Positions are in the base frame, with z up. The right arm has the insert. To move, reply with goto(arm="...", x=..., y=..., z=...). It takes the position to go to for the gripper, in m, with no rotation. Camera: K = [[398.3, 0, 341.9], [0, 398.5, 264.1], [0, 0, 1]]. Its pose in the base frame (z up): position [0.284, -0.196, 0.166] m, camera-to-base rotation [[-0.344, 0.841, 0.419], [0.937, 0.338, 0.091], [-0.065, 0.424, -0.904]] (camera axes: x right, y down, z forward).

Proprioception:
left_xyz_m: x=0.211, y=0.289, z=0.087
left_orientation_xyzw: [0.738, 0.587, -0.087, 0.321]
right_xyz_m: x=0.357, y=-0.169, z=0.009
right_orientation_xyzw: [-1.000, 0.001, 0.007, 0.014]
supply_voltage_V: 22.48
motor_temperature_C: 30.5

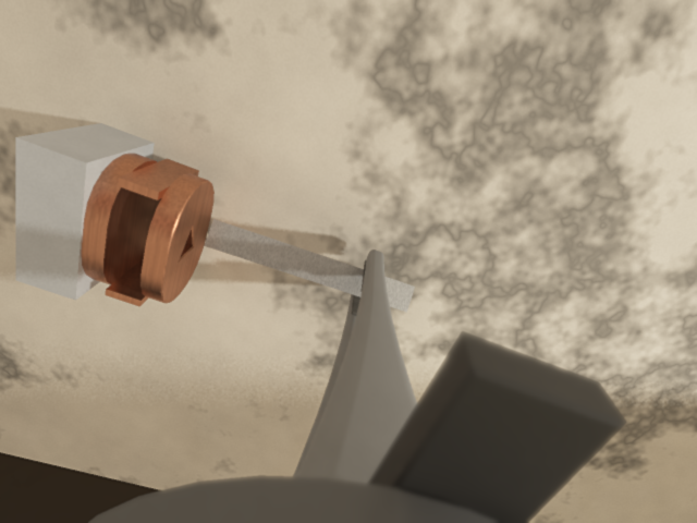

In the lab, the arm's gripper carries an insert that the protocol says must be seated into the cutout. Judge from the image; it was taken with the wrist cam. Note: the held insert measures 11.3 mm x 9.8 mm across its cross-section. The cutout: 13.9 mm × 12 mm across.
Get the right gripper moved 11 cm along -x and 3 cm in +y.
goto(arm="right", x=0.247, y=-0.139, z=0.009)
